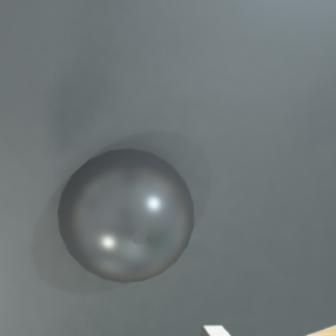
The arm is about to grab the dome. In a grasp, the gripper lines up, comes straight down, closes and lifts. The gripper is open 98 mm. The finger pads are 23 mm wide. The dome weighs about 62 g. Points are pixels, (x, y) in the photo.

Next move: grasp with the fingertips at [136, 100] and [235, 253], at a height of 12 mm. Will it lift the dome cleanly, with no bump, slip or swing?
No.
